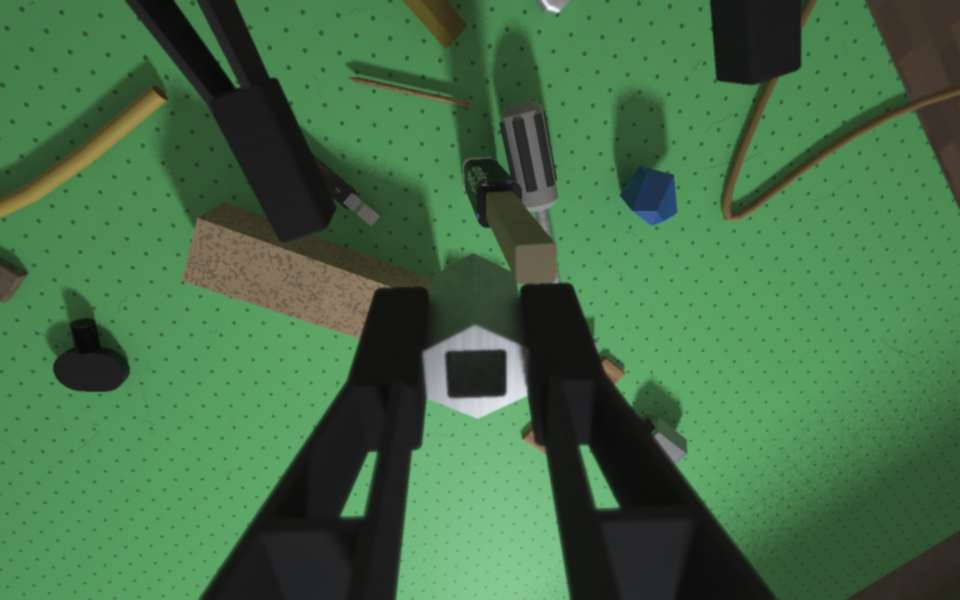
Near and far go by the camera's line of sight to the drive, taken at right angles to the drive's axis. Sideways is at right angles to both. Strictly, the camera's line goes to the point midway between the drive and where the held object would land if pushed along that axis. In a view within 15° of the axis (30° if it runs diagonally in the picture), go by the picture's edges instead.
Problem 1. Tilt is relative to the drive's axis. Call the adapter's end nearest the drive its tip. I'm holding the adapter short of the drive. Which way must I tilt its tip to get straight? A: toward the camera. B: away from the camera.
B

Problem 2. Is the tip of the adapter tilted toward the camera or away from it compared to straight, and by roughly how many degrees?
Toward the camera, 5°

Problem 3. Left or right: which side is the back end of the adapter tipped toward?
Left

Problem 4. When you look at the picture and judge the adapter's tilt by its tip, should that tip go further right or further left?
The tip should go further left.

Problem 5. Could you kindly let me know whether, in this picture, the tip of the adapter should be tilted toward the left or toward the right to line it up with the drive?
The tip should be tilted toward the left.

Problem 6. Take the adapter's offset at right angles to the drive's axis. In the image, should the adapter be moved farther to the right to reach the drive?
Yes

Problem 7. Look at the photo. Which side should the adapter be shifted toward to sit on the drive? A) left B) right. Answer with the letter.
B

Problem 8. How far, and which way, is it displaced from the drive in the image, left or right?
15.0 mm left
